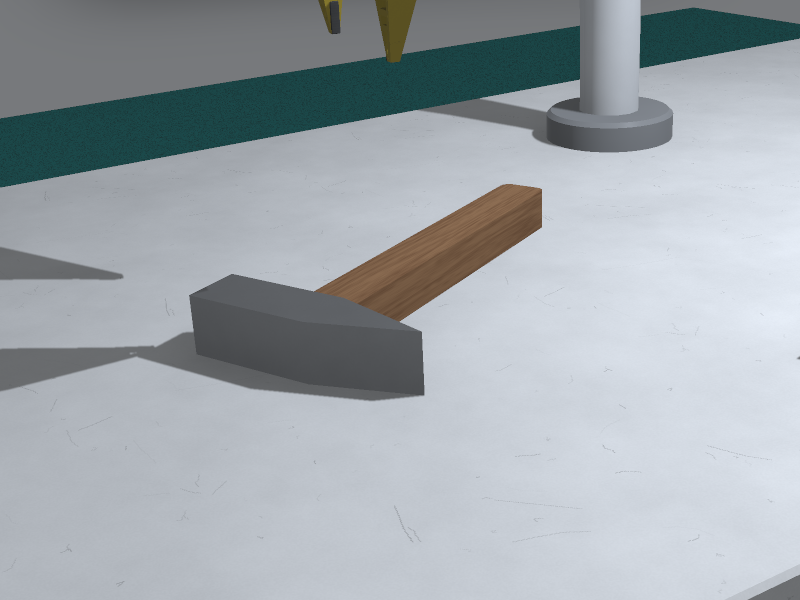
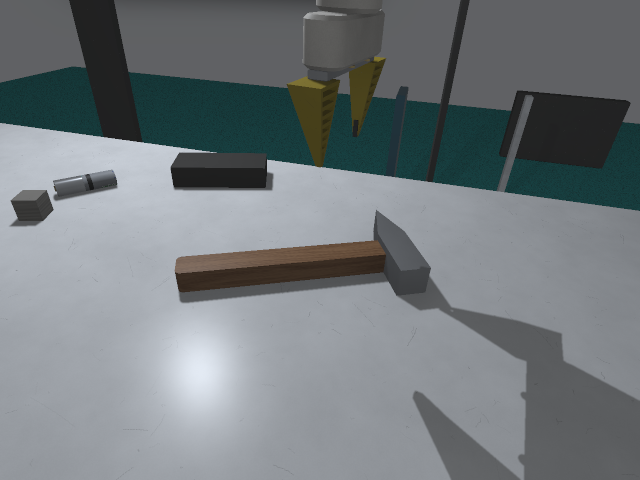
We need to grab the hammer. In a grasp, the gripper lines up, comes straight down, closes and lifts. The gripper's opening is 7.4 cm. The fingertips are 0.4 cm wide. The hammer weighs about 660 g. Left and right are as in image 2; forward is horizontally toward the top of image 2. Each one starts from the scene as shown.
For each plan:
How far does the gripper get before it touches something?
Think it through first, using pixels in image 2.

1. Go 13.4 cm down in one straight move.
Path of the gripper's tip: (339, 149) to (330, 276)
Height above the table: 12.8 cm to -0.6 cm
After 12.9 cm, a finger hits the table at (346, 254).
Answer: About 12.9 cm

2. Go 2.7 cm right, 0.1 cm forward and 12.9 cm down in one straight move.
Path of the gripper's tip: (339, 149) to (357, 273)
Height above the table: 12.8 cm to -0.1 cm
After 11.8 cm, a finger hits the hammer at (377, 226).
Answer: About 11.8 cm
